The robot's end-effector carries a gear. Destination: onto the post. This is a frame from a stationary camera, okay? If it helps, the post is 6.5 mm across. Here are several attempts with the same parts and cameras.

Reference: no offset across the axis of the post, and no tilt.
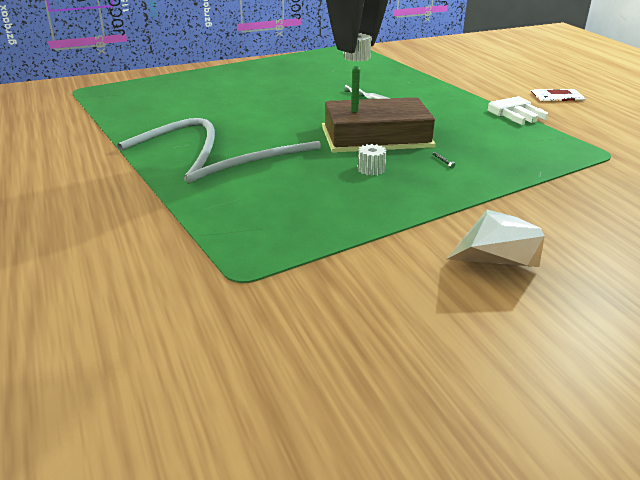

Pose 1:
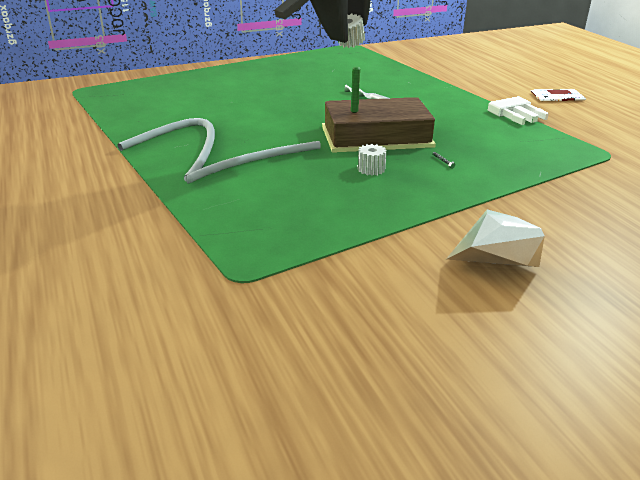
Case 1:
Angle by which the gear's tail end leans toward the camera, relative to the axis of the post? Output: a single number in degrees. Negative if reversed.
17
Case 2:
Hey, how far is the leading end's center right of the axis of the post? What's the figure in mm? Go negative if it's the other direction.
-4.6
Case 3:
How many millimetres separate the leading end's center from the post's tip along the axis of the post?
20.9 mm

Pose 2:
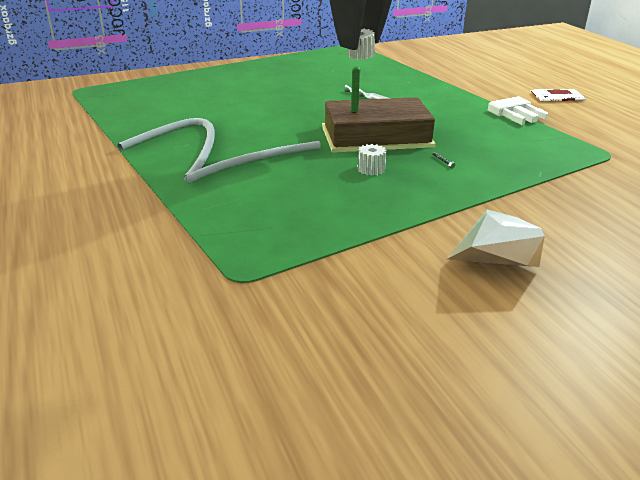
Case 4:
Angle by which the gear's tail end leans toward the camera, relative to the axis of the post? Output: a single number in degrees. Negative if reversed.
6
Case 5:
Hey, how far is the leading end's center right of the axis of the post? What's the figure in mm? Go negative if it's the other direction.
3.5
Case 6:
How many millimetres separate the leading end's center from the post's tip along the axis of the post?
10.8 mm

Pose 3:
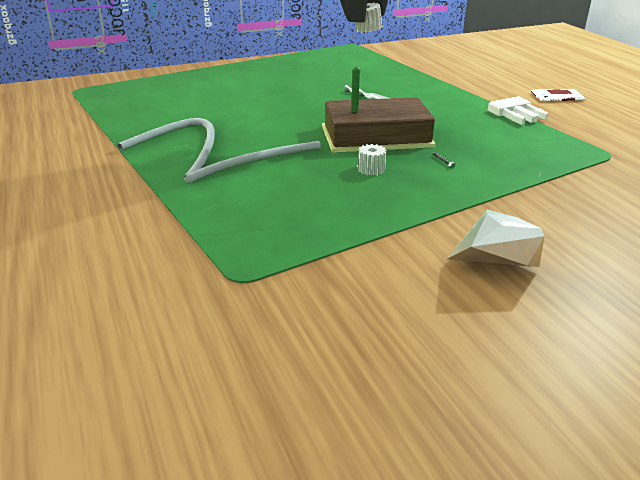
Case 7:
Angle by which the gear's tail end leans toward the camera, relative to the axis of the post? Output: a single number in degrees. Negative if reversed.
3
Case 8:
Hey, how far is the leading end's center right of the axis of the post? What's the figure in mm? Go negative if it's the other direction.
8.6
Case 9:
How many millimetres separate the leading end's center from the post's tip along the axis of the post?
26.6 mm

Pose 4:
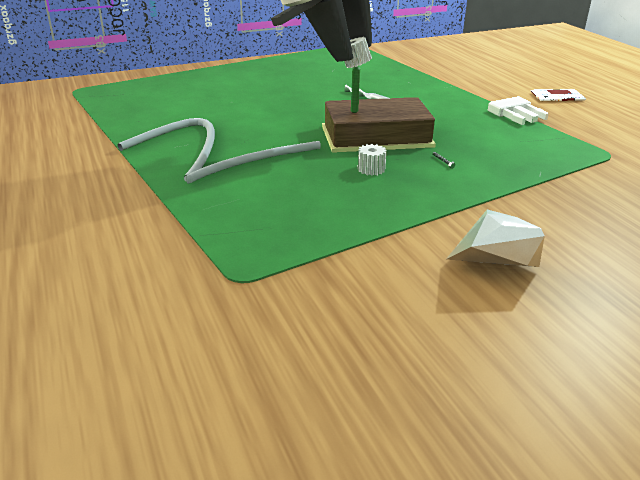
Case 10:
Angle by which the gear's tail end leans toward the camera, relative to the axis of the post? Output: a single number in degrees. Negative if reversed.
-2
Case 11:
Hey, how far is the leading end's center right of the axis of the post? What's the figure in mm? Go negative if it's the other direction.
1.9
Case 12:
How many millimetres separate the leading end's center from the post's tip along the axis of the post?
4.9 mm

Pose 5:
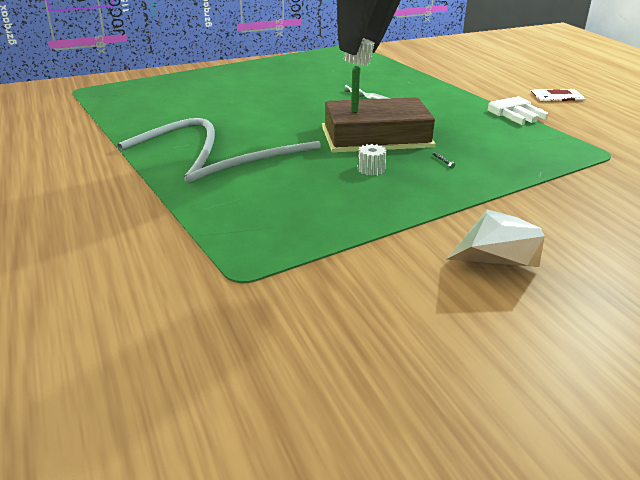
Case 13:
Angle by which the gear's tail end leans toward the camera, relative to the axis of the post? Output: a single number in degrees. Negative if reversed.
-3
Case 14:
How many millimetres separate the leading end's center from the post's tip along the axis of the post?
3.7 mm
